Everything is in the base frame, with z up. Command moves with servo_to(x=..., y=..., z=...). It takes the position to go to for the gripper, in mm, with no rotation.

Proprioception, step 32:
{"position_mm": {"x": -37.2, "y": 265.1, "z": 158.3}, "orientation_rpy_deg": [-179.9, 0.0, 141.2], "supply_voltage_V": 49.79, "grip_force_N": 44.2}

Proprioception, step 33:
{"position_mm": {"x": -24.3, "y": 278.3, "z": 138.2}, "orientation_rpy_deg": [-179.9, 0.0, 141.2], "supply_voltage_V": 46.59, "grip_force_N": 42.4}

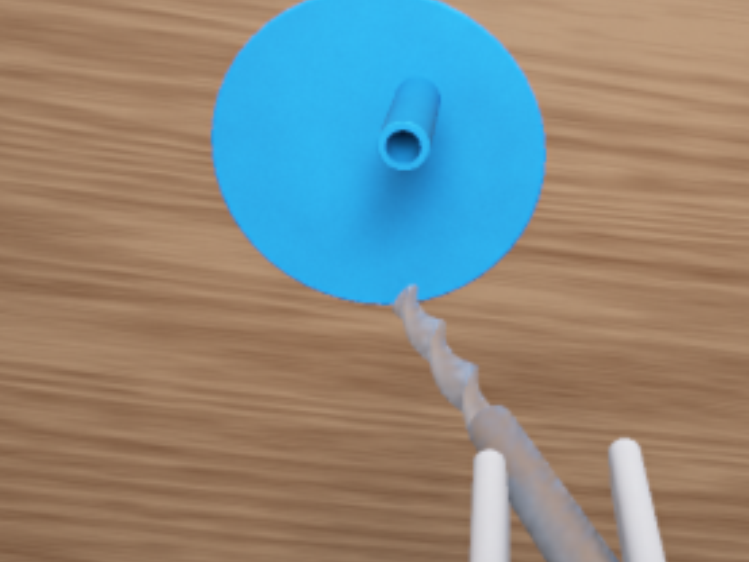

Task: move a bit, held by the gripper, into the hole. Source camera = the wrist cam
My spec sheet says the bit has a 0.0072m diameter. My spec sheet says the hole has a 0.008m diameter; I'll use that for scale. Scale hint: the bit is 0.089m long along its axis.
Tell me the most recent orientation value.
[-179.9, 0.0, 141.2]
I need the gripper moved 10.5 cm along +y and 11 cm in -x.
servo_to(x=-134.3, y=383.3, z=138.2)
